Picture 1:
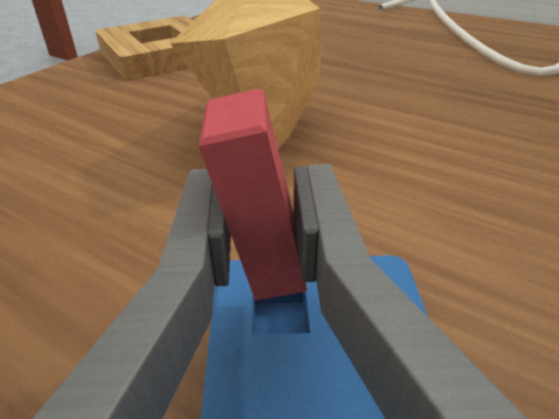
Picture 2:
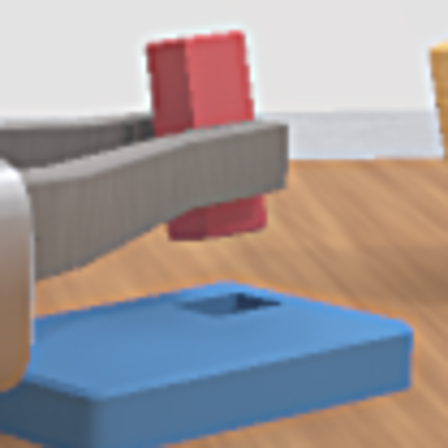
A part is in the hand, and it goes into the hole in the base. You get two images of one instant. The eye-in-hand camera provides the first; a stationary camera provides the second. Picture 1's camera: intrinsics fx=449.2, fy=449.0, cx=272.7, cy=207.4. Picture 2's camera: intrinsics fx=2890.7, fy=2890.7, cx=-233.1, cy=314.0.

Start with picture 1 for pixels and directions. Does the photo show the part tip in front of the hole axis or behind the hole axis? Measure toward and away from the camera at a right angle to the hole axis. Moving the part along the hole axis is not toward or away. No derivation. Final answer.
in front
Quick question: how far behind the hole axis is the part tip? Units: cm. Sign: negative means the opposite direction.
-0.26
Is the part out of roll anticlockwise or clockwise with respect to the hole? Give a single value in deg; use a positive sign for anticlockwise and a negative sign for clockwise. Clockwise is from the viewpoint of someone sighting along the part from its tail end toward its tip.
+1
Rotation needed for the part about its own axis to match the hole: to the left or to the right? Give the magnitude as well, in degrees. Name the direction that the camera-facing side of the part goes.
1° left
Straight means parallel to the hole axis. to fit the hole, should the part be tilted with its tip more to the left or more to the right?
left
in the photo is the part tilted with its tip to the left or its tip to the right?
right
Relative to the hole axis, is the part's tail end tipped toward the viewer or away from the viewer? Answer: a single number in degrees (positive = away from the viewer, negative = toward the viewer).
0
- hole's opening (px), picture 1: (279, 302)
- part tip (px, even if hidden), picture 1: (279, 270)
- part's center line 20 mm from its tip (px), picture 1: (256, 191)
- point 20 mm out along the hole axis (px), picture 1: (278, 234)
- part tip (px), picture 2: (218, 236)
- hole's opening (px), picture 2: (227, 304)
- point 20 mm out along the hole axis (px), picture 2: (229, 194)
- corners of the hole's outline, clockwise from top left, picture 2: (168, 305), (237, 292), (285, 303), (217, 317)
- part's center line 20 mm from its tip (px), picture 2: (204, 124)
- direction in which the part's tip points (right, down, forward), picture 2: [0.13, 0.99, 0.06]
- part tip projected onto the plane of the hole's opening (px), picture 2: (216, 306)
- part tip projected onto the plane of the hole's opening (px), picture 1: (280, 311)
